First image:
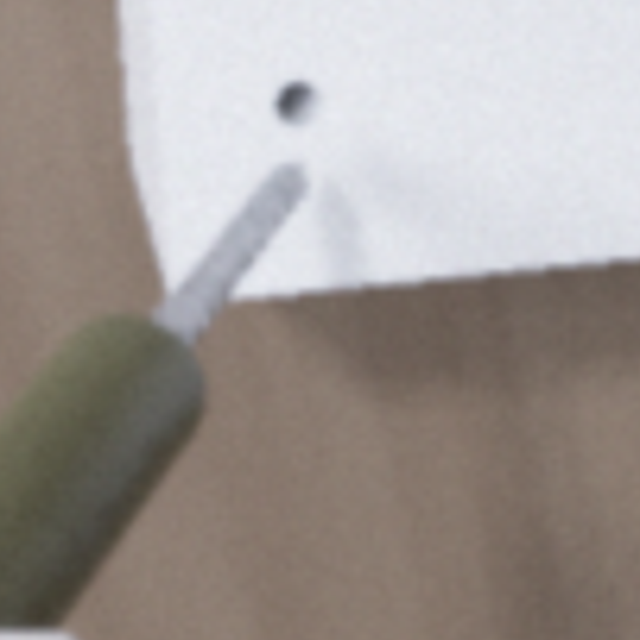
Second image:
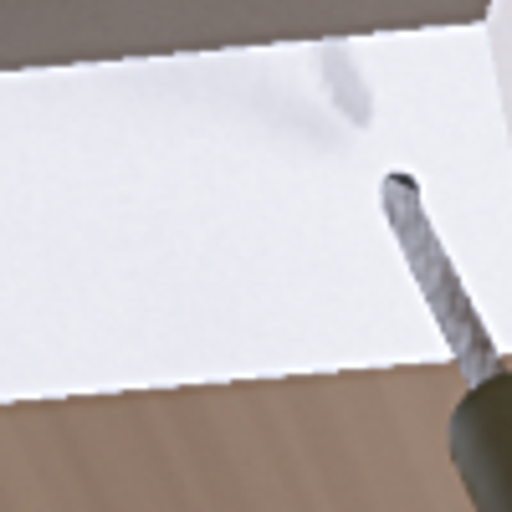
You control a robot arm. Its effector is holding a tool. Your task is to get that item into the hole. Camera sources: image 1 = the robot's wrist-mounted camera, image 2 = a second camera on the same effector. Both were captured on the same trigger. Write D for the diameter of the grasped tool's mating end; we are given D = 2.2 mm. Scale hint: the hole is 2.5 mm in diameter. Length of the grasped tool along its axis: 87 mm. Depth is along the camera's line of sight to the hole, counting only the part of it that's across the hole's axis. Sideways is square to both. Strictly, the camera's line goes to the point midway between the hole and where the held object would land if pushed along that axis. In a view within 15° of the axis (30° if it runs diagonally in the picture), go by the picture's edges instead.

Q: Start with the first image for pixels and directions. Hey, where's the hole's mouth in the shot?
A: (298, 103)

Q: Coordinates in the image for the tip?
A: (302, 163)

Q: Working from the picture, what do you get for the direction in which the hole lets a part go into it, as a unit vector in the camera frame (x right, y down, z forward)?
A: [0.01, -0.39, 0.92]

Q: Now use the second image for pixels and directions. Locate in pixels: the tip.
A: (389, 182)

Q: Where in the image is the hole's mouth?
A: (399, 190)

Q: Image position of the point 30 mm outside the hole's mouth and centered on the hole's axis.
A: (317, 454)

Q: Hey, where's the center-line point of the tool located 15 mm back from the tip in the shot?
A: (442, 287)

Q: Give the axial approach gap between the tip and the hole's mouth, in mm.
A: 3

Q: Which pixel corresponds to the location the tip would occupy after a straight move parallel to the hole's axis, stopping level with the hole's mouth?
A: (397, 156)

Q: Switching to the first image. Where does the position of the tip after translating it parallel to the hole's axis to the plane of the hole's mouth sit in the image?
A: (294, 146)

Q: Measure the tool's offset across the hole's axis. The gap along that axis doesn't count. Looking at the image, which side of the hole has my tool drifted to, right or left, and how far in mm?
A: Left, 1 mm

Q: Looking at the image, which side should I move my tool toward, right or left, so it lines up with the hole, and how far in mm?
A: Right, 1 mm

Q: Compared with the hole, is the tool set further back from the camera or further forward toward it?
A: Further back

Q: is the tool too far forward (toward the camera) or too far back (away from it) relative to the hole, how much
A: too far back, 2 mm

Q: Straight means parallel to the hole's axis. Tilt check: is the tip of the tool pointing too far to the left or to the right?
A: right

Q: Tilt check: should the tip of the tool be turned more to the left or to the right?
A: left

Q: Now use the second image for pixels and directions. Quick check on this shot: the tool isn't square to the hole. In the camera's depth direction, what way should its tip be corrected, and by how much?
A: Toward the camera, 10°

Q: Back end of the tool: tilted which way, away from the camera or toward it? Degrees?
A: Toward the camera, 10°
